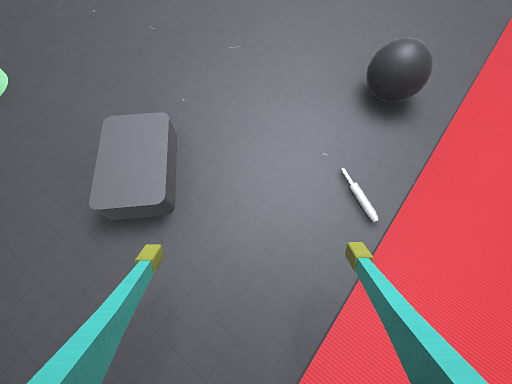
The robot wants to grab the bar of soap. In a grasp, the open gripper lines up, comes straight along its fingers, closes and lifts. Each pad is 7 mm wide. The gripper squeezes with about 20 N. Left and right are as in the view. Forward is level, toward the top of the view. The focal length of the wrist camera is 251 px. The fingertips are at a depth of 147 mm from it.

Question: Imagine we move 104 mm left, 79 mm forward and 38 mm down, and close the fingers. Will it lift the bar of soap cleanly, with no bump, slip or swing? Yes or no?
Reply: Yes

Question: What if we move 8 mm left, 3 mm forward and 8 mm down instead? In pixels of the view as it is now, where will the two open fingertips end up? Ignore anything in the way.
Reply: [155, 248] and [328, 246]

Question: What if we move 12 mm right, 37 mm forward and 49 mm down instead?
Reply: [204, 215] and [334, 214]
